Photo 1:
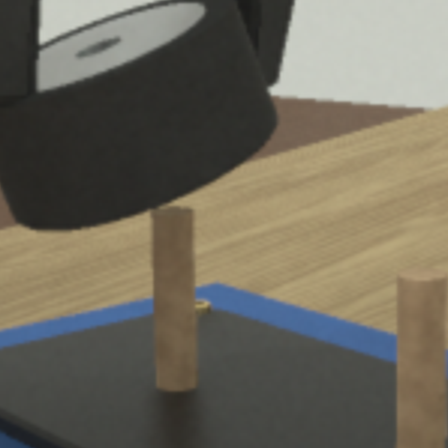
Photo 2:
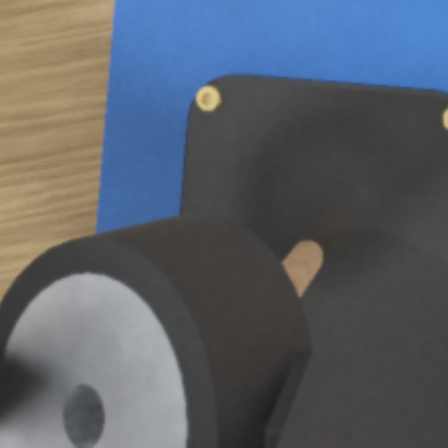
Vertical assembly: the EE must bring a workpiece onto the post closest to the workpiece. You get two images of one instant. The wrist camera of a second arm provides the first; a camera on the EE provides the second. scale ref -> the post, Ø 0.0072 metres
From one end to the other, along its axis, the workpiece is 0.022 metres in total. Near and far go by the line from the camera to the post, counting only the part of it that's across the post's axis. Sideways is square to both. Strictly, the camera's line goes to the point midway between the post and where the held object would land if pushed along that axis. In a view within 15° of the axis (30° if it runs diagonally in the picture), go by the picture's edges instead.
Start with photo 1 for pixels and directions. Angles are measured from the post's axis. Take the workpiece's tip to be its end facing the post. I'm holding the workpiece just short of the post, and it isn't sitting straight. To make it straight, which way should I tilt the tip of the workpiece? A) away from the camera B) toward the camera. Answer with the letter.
B
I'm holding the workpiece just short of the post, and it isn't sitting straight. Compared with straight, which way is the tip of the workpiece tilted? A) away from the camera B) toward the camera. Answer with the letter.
A
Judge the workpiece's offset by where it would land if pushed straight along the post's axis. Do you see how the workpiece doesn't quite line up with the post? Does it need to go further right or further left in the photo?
It needs to go further right.
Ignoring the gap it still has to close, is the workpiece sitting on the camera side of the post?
Yes
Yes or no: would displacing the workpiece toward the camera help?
No
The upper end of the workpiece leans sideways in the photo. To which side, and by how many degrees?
Left, 19°
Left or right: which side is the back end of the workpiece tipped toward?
Left
